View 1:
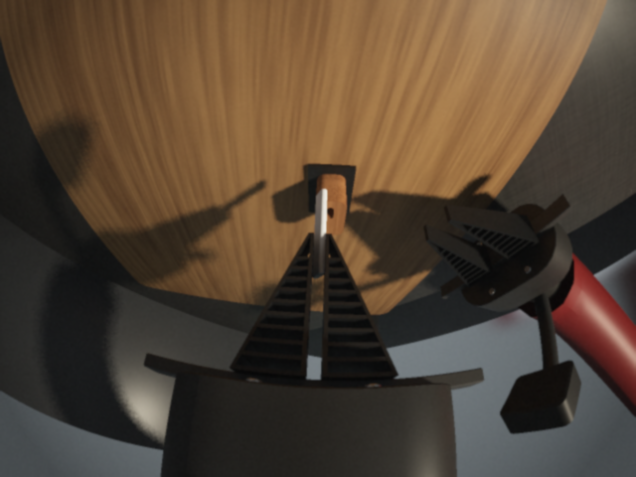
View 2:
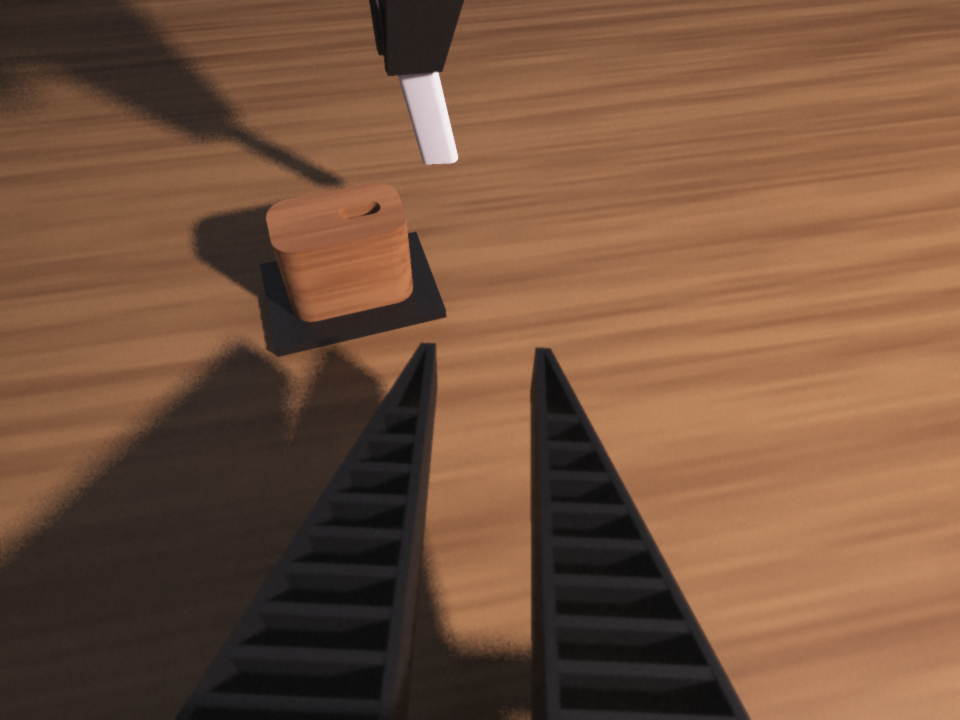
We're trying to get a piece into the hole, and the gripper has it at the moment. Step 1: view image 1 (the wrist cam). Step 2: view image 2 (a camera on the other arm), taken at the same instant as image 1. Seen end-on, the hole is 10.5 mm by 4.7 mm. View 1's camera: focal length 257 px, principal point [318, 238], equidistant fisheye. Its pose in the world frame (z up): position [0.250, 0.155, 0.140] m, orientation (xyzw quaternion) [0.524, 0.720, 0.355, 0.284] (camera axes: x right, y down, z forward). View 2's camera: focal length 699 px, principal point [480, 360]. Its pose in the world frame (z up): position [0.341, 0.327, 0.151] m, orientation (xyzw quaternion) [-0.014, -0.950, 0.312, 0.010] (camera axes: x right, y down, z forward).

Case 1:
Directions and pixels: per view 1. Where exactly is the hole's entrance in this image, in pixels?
[330, 213]

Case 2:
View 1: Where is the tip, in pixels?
[321, 193]

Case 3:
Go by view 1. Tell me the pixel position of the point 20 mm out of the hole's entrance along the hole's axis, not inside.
[329, 239]

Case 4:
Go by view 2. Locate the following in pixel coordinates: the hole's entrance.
[359, 210]

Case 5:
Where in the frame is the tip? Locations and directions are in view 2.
[440, 160]

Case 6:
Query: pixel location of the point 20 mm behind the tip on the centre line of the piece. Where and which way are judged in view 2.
[422, 92]

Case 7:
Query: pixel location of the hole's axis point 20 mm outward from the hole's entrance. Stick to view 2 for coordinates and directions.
[348, 142]

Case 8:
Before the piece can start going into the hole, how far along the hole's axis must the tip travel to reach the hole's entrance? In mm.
5 mm

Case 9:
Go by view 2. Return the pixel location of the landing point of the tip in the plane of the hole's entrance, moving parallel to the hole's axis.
[441, 177]

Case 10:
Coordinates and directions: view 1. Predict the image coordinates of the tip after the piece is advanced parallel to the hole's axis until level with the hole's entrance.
[321, 186]

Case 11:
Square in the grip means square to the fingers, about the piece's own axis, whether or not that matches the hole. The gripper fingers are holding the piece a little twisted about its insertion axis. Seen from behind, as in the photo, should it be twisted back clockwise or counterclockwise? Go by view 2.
Counterclockwise

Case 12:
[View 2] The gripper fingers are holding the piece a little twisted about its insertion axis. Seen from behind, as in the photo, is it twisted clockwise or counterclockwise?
Clockwise

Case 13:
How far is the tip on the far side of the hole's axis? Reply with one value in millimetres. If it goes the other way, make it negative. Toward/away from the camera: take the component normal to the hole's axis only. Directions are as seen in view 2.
+10

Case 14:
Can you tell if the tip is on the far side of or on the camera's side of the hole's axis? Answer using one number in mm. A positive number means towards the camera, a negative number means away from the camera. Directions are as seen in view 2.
-10

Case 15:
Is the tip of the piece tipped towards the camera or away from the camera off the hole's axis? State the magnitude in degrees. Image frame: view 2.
away, 2.0 deg

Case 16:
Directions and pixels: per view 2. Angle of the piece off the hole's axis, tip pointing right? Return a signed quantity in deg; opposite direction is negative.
+10.0

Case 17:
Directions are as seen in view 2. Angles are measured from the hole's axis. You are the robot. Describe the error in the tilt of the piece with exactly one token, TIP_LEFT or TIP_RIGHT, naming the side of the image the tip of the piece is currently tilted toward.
TIP_RIGHT

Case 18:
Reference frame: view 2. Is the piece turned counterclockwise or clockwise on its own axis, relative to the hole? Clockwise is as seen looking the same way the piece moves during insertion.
clockwise

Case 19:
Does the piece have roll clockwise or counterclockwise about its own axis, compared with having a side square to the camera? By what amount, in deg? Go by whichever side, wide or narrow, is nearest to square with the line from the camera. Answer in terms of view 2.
clockwise, 17.8 deg
